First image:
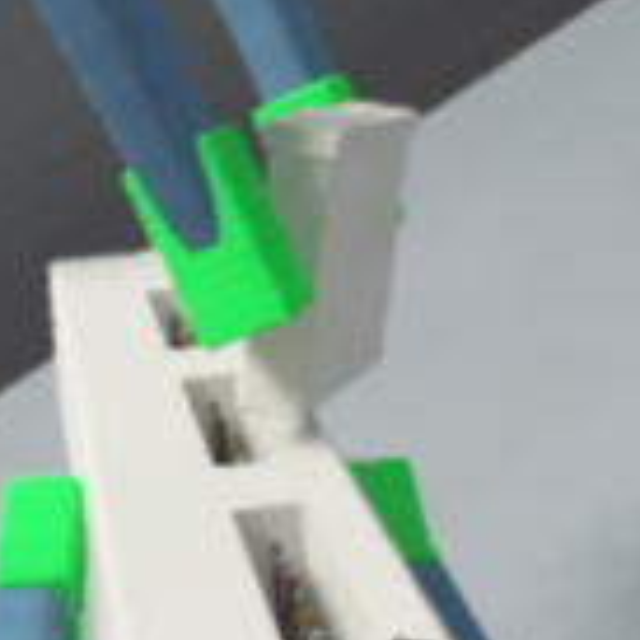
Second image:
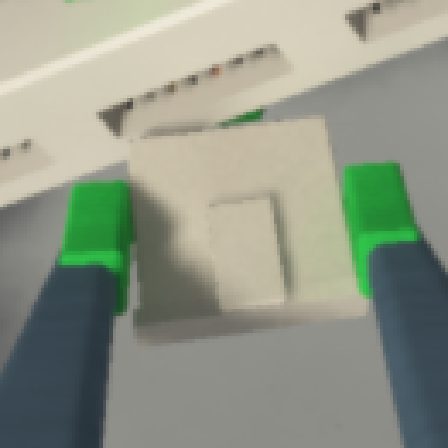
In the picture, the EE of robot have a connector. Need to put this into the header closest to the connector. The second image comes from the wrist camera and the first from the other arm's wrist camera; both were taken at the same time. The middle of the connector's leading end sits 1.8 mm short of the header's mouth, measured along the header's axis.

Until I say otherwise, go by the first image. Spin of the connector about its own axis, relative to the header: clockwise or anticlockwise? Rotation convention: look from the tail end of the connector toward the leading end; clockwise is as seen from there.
Clockwise
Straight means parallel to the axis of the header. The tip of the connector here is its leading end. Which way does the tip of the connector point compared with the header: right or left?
Left
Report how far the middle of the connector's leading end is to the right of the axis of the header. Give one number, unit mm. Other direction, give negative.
7.2
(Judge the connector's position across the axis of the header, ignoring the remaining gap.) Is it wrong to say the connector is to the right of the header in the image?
No
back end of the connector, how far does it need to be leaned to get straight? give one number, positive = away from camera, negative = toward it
-2°
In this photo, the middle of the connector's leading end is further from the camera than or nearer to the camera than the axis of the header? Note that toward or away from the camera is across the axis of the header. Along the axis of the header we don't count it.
Further
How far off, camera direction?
1.3 mm too far from the camera.
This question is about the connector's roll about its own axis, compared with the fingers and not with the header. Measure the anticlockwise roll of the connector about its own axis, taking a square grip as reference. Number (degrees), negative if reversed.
-1
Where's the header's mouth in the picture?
(228, 416)
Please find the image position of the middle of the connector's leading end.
(313, 384)
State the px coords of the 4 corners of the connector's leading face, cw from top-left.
(234, 408), (324, 350), (382, 362), (301, 423)
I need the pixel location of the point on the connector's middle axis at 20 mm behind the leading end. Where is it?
(343, 146)
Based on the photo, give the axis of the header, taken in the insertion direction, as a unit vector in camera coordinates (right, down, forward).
[0.06, 0.99, 0.10]
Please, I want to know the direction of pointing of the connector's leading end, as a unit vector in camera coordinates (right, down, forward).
[-0.12, 0.99, 0.06]
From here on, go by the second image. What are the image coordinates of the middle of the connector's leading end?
(226, 137)
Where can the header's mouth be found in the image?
(194, 92)
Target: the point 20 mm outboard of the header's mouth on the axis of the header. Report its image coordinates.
(195, 238)
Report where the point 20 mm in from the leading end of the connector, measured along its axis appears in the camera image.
(249, 298)
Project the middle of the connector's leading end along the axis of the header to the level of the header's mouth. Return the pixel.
(226, 125)
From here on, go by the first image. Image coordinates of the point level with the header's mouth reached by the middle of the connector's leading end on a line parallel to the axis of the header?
(315, 405)
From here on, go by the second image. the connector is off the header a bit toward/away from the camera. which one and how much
away, 6.3 mm
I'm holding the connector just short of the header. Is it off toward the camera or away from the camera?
It's off away from the camera.
